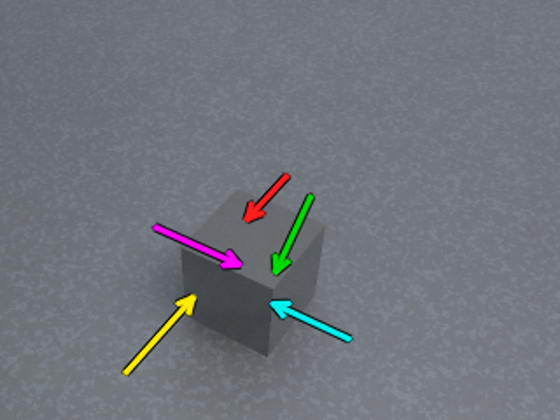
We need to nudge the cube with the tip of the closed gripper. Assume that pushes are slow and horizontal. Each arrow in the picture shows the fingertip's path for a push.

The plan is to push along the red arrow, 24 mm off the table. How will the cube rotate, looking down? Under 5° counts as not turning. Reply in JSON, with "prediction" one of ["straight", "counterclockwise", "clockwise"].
{"prediction": "counterclockwise"}
